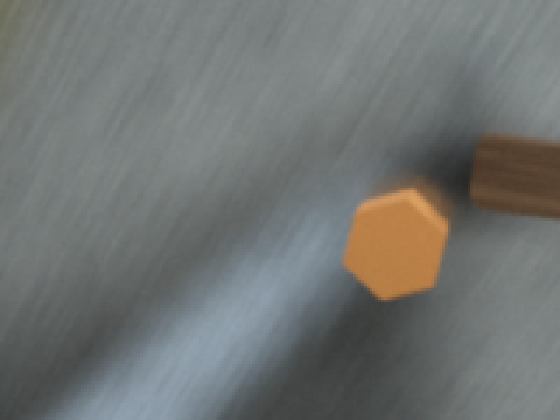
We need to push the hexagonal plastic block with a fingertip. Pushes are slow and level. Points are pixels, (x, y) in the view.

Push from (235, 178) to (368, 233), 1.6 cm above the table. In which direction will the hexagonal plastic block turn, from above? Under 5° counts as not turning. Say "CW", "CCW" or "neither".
neither
